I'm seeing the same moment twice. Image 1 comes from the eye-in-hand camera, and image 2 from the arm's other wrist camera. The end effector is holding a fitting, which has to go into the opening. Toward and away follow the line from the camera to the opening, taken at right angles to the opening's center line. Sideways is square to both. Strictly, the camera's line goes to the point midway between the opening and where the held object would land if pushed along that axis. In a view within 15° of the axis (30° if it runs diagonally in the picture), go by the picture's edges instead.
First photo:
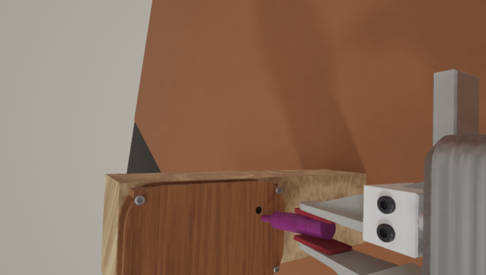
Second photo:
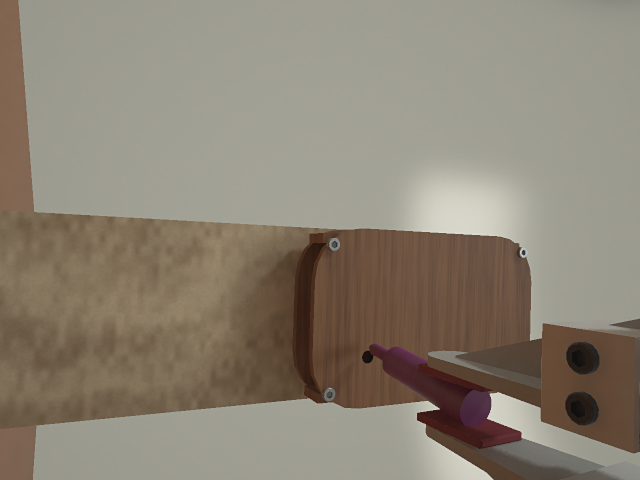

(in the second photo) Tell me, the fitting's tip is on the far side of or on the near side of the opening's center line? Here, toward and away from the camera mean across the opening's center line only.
near side
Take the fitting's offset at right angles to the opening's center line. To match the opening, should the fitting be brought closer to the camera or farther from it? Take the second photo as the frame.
Farther
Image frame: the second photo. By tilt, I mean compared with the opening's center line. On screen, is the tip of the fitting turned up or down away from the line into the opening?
up
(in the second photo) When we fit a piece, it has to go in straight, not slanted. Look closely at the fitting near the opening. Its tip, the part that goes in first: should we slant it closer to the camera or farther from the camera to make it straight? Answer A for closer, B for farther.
B
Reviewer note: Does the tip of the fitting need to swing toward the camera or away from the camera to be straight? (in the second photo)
The tip needs to swing 3° away from the camera.
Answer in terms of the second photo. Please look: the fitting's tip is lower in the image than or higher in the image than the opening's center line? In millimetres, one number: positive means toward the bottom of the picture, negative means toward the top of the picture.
-3.2
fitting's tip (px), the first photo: [261, 217]
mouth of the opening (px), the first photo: [258, 210]
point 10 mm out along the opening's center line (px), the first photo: [269, 214]
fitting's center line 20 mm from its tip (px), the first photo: [286, 221]
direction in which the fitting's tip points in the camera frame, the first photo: [-0.54, 0.14, 0.83]
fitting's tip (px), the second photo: [371, 347]
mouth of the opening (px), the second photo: [367, 357]
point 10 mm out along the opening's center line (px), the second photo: [384, 363]
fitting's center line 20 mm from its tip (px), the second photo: [409, 369]
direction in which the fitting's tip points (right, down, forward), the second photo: [-0.44, -0.11, 0.89]
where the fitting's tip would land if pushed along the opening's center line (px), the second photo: [367, 345]
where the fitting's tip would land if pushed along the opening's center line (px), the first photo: [259, 216]
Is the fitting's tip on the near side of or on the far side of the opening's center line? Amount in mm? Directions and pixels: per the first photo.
1.6 mm to the far side
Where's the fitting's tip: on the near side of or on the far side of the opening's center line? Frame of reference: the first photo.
far side
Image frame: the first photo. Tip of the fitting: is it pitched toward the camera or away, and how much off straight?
Away, 3°
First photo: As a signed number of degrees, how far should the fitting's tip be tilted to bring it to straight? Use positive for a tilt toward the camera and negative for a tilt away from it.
+3°
